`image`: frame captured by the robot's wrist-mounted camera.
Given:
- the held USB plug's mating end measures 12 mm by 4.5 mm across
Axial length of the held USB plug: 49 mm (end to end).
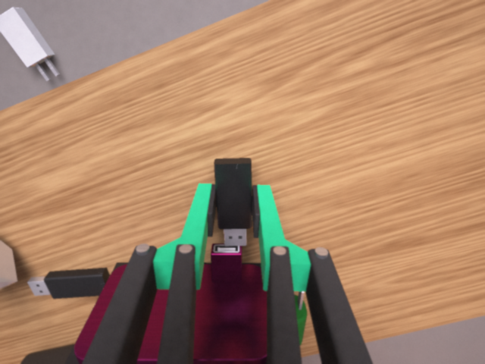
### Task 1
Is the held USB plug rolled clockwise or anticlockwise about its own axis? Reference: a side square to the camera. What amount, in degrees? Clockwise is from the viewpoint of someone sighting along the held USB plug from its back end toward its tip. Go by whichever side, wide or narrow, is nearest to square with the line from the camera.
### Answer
Clockwise, 2°
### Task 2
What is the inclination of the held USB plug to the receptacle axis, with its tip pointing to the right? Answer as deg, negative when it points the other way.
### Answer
2
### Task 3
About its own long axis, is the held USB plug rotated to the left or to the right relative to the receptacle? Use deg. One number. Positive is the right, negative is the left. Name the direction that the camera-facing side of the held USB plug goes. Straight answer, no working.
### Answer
0
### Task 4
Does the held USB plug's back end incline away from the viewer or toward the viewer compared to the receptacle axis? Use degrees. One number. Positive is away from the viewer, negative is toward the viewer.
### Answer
2
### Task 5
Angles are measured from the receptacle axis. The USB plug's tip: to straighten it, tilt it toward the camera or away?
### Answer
Away, by 2°.
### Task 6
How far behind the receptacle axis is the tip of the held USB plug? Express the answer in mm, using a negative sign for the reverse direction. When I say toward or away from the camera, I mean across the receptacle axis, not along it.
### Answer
3.6
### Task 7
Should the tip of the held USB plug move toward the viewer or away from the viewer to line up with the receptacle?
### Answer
Toward
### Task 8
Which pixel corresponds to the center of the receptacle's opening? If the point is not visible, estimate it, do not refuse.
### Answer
[226, 248]
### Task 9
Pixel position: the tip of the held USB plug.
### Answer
[235, 243]
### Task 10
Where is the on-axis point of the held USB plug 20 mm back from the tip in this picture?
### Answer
[234, 212]
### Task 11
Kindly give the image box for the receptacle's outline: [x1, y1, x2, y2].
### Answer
[214, 245, 237, 251]
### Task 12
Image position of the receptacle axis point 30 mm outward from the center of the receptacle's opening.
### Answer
[226, 201]
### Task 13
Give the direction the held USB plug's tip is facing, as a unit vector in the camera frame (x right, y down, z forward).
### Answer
[0.02, 0.91, 0.42]
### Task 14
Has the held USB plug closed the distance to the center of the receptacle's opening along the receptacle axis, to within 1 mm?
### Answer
Yes
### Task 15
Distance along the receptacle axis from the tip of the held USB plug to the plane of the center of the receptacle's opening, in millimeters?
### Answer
0.4 mm
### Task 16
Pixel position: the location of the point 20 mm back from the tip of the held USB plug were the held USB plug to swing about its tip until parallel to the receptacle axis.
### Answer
[235, 213]
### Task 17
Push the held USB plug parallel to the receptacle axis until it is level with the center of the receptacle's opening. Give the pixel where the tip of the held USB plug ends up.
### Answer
[235, 244]
